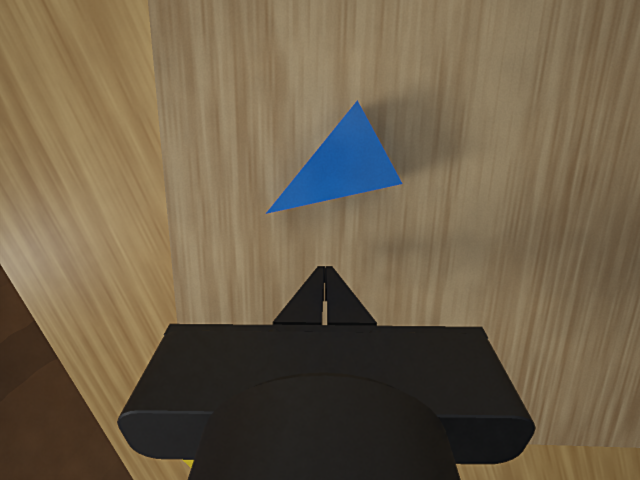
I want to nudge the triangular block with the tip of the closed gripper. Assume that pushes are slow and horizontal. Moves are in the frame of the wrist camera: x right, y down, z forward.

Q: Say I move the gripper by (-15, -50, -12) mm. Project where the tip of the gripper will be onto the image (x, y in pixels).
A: (291, 162)

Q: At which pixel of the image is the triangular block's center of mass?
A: (339, 167)

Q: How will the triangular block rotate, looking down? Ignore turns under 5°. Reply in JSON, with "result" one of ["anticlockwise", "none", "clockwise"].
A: {"result": "clockwise"}

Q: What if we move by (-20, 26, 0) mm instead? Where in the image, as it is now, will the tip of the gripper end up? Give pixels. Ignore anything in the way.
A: (282, 325)
